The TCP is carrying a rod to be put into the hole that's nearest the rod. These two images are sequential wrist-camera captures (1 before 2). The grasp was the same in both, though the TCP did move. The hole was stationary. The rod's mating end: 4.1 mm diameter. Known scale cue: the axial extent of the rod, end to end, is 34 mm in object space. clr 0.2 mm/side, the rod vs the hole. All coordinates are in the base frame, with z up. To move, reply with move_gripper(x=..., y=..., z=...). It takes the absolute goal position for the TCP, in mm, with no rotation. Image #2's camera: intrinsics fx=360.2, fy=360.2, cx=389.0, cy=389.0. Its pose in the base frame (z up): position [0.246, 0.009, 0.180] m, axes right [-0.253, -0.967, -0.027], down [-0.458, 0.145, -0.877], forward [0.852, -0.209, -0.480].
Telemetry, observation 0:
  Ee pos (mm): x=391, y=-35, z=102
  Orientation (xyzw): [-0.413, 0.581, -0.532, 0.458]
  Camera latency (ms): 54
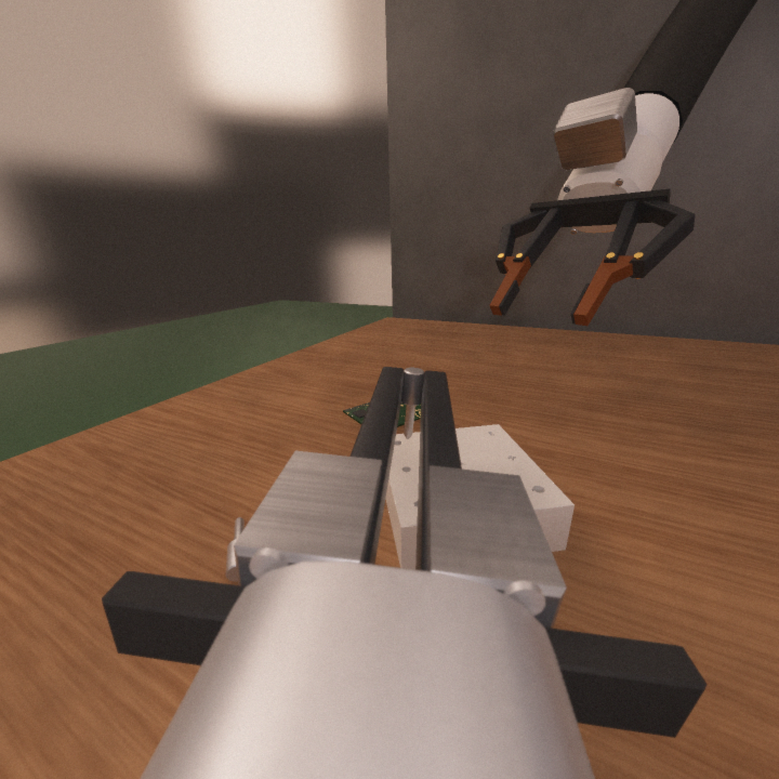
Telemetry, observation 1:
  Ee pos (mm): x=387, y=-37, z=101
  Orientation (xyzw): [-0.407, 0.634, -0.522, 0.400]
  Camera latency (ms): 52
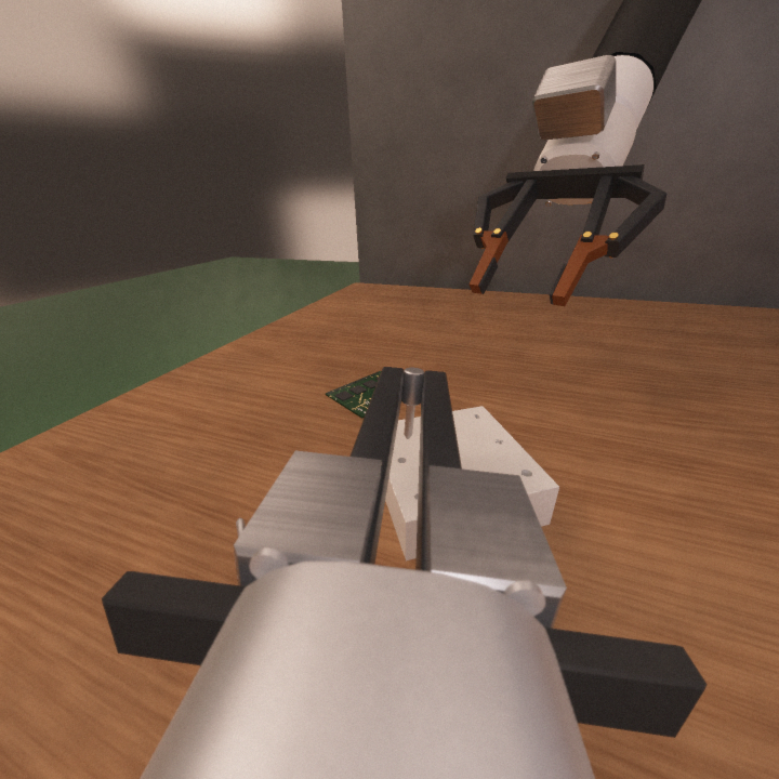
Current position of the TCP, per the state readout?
x=387, y=-37, z=101
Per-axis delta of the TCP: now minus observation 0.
x=-4, y=-2, z=-1
